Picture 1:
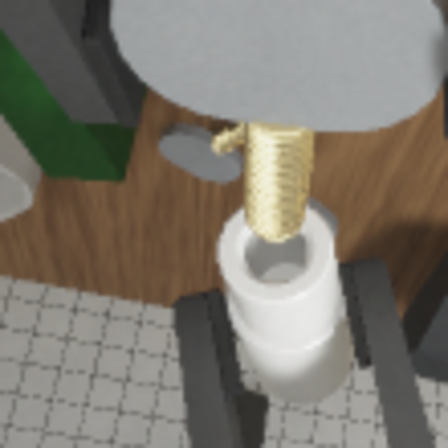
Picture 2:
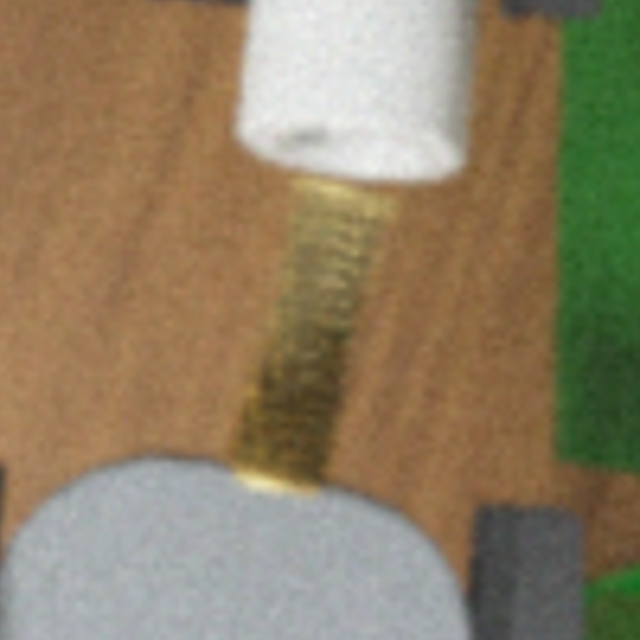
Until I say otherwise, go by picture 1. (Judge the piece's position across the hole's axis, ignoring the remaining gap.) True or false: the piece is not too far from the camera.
False
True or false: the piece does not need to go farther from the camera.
True
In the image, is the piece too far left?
No
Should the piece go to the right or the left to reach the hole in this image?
The left
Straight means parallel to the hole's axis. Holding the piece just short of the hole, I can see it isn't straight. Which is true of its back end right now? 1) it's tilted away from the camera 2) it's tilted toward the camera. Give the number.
1
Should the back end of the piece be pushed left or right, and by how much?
Left, 10°
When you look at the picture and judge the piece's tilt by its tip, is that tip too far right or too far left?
The tip is too far left.
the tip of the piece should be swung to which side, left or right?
right
